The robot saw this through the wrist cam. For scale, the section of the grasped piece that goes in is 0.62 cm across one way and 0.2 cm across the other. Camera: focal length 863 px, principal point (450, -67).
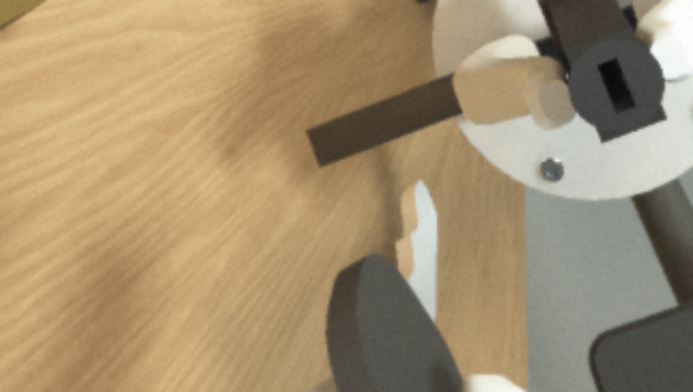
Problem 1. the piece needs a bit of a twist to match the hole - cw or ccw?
cw
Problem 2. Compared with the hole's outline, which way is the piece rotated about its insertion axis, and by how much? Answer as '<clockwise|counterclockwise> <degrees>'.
counterclockwise 9
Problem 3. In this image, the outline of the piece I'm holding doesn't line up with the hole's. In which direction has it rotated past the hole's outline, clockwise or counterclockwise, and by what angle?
Counterclockwise, 9°.
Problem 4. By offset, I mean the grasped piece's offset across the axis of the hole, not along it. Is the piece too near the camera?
No
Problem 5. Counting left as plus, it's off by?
27 mm
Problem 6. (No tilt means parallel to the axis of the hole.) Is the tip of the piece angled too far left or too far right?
Too far left
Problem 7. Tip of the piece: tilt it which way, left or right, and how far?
2° to the right
